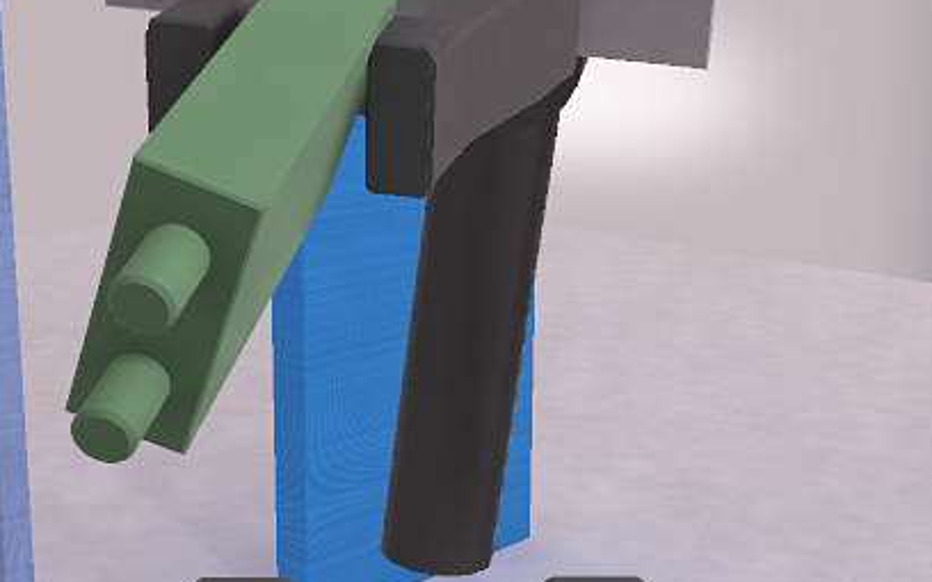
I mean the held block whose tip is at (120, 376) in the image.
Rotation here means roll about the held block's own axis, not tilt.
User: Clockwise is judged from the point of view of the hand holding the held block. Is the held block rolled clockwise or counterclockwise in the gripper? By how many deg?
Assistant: Counterclockwise, 19 degrees

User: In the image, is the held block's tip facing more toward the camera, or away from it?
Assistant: Toward

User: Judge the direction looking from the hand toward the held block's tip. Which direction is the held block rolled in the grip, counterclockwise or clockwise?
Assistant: Counterclockwise

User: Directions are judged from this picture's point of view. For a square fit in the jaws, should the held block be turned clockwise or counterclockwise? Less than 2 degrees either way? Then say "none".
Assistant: Counterclockwise

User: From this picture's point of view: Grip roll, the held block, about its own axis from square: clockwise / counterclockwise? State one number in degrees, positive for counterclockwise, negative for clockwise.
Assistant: -19
